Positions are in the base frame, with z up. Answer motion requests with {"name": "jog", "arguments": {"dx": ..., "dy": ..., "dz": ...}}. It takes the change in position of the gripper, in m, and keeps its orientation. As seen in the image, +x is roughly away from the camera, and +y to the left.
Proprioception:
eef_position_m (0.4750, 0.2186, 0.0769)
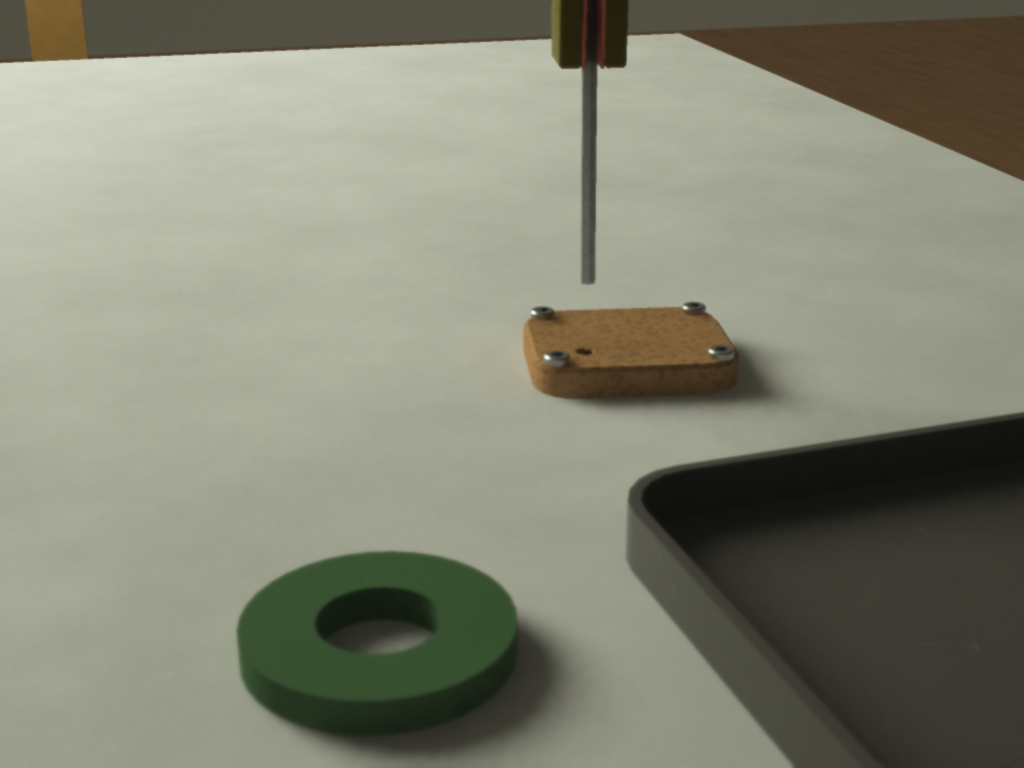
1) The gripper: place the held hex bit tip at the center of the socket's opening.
{"name": "jog", "arguments": {"dx": 0.0023, "dy": 0.0000, "dz": -0.0185}}
